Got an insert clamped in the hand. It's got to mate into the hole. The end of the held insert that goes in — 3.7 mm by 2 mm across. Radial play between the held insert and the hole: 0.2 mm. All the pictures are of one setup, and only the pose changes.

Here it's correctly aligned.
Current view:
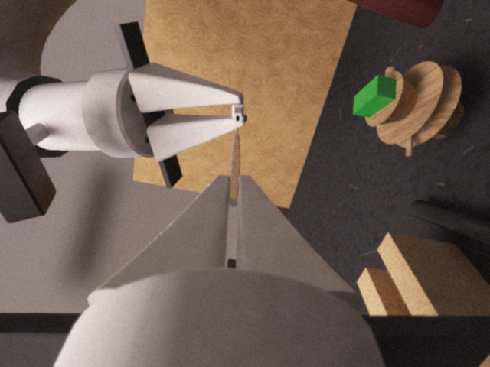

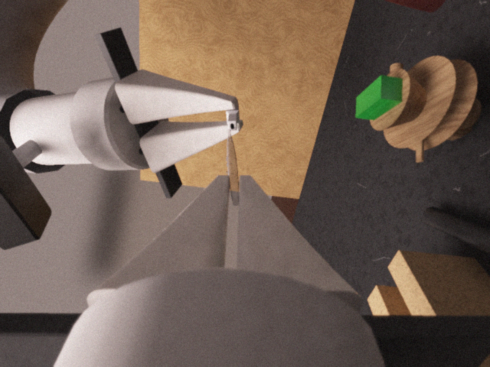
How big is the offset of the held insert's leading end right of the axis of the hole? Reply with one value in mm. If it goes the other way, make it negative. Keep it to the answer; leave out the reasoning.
-1.7

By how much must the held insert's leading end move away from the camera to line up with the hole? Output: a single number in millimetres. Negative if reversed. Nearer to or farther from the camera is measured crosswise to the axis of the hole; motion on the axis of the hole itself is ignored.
-2.6
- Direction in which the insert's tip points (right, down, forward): [-0.08, -0.53, 0.85]
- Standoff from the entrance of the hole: 2.1 mm

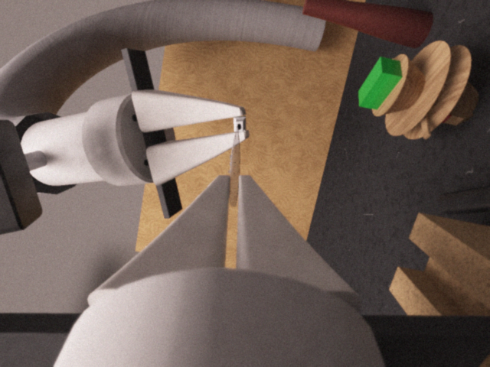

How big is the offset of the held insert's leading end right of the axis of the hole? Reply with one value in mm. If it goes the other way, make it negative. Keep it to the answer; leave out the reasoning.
-1.1

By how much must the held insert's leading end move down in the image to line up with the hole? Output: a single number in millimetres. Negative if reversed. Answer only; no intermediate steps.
-0.3
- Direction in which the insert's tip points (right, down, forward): [0.00, -0.55, 0.83]

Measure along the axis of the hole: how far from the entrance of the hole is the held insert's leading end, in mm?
Unclear from nearly end-on: about 0 to 13 mm. A look from the side would help.

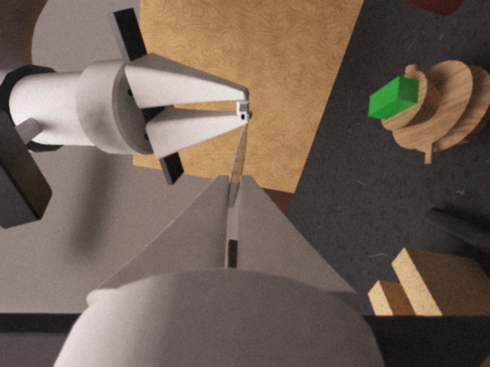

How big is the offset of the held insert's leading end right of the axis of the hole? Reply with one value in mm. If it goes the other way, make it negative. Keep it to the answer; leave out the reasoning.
2.2

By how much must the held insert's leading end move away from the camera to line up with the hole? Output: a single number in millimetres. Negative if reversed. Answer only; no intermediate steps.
-2.5
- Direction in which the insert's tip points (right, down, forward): [0.09, -0.59, 0.80]
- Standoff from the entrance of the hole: 5.3 mm

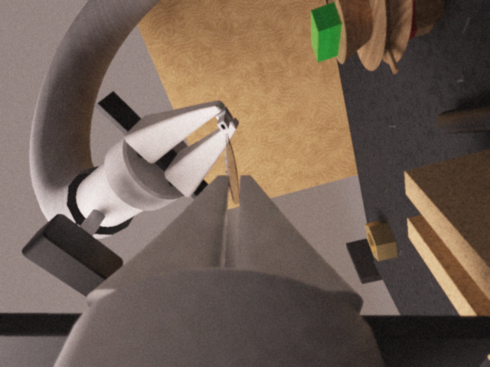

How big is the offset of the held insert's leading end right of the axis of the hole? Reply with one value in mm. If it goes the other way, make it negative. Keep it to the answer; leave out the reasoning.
3.0

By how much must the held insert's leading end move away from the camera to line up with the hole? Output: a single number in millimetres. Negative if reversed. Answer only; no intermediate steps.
-0.6
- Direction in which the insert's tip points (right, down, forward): [-0.10, -0.49, 0.87]
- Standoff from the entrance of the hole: 10.5 mm

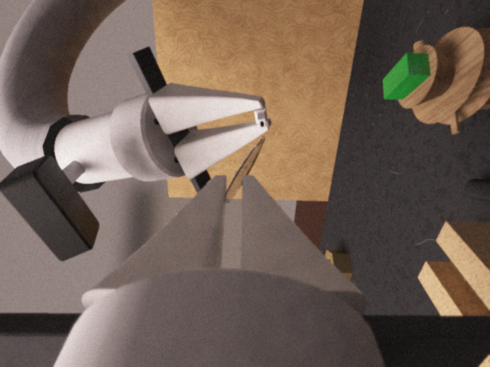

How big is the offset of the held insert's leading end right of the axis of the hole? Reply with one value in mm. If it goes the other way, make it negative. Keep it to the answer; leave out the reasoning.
0.2

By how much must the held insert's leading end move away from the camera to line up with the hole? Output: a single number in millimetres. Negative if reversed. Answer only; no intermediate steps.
-4.2
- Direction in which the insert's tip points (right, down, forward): [0.26, -0.46, 0.85]
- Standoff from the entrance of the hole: 12.2 mm

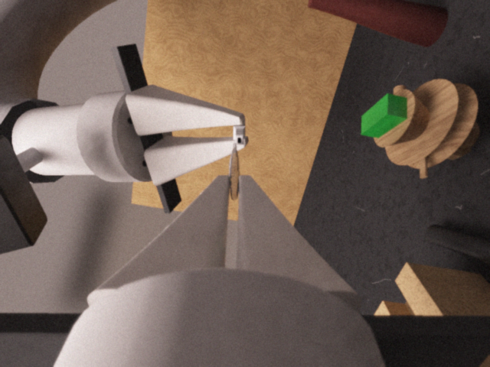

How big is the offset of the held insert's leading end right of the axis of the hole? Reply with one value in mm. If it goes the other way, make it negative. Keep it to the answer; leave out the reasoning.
-2.7

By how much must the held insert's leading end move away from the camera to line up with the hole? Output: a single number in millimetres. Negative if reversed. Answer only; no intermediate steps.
-2.7
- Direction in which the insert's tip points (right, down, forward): [-0.03, -0.39, 0.92]
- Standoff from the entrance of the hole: 1.4 mm

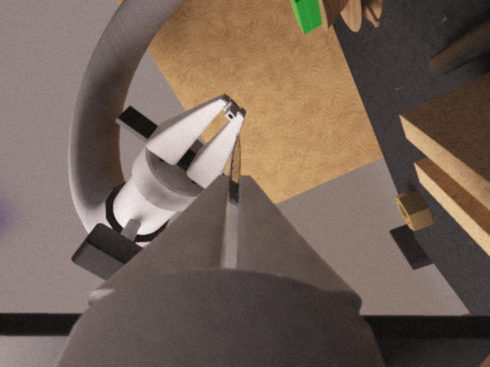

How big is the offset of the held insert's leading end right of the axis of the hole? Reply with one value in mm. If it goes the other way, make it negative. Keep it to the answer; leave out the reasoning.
6.0

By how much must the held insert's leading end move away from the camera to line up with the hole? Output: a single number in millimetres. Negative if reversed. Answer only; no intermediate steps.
-2.0
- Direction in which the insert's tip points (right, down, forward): [0.01, -0.50, 0.87]
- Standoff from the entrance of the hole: 25.8 mm
